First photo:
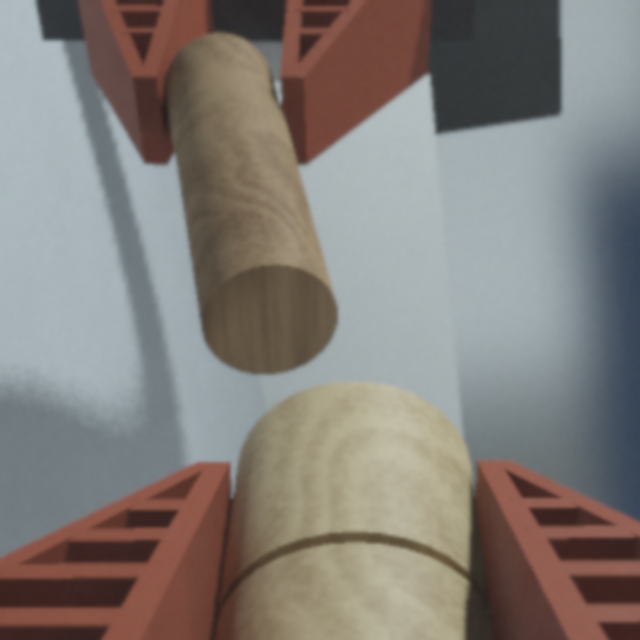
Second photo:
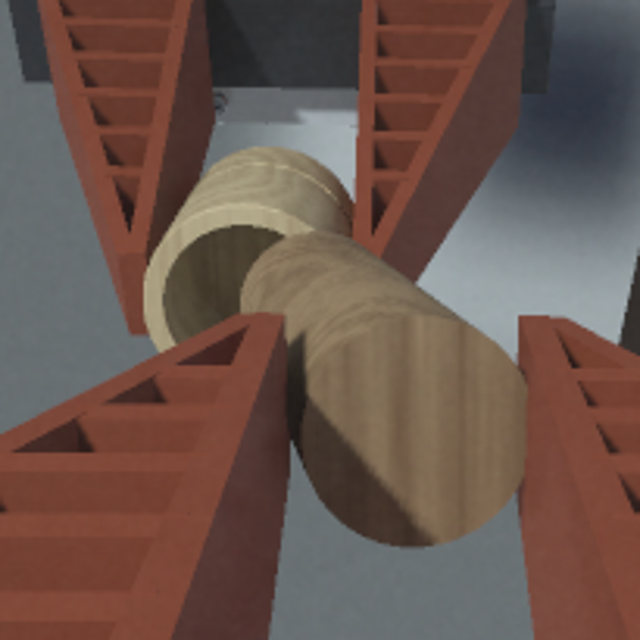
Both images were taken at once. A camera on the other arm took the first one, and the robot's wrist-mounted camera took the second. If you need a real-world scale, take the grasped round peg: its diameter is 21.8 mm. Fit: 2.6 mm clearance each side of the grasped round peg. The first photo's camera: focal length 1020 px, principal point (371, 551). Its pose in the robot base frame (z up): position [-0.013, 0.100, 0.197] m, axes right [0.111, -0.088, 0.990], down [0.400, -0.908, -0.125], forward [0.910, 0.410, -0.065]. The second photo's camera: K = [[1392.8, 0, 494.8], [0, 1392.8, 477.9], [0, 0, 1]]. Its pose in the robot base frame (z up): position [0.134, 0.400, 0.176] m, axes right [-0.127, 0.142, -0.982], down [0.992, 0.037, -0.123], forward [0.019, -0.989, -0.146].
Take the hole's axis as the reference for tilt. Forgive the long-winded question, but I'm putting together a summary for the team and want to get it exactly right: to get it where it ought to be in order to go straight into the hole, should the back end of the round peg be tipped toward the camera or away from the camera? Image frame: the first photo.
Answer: Away
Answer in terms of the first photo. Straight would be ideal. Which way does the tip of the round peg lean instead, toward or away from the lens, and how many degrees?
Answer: Away from the lens, 8°
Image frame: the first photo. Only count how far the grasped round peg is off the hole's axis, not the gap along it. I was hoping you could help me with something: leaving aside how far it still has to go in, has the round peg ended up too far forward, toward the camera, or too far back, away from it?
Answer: forward
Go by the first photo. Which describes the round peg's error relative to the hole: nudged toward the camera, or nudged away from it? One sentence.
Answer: It's nudged toward the camera.
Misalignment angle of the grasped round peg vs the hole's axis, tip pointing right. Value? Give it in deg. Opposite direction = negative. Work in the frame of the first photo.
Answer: +11
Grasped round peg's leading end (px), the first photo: (270, 322)
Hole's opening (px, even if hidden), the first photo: (354, 477)
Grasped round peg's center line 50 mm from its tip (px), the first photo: (233, 152)
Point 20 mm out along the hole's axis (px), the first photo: (353, 397)
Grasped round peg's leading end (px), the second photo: (318, 309)
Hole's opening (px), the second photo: (247, 307)
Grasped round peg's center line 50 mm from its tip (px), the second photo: (376, 381)
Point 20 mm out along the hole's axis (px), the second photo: (234, 347)
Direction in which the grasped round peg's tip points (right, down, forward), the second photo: [-0.25, -0.27, 0.93]
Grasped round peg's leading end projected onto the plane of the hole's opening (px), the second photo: (327, 256)
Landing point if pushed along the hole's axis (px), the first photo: (259, 429)
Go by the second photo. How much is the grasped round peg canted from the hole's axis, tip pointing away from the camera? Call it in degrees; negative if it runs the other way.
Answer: +11
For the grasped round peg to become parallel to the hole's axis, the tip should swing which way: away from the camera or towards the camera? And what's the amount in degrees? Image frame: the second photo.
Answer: Towards, 11°
